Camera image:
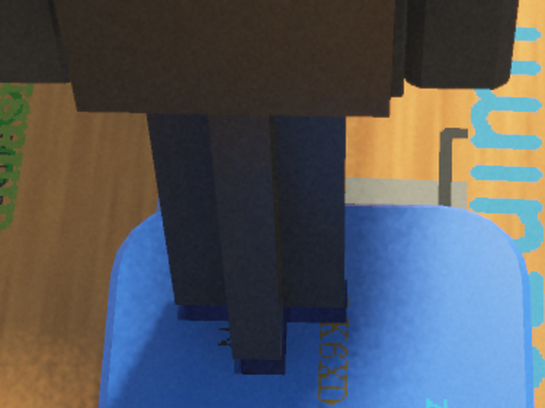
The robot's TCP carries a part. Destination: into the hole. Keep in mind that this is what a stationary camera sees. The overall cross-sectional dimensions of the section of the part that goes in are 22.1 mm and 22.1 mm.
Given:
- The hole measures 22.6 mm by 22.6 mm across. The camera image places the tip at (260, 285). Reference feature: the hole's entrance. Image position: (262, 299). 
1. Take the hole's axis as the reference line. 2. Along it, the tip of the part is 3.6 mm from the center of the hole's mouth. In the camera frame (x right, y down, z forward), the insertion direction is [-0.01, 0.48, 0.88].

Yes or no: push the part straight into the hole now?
Yes. It's lined up and straight, so push it straight in.

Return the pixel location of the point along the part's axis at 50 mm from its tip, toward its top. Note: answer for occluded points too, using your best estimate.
(244, 50)

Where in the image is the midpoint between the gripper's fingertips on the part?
(238, 40)

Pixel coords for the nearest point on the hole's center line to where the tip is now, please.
(261, 286)
